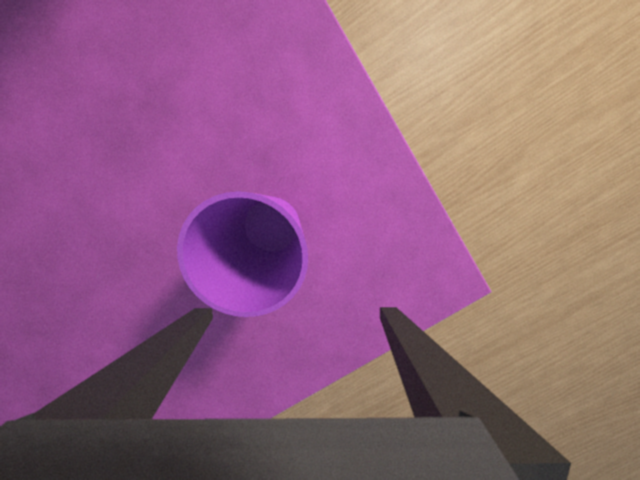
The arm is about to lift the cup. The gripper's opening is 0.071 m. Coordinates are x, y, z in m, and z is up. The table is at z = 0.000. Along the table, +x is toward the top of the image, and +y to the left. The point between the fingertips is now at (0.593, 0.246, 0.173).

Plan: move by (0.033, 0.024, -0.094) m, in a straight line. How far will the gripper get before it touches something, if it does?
About 0.087 m

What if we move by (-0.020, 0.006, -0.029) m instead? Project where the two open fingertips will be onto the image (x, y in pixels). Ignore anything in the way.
(223, 320) and (354, 320)

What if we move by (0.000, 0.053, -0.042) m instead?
(146, 276) and (271, 276)
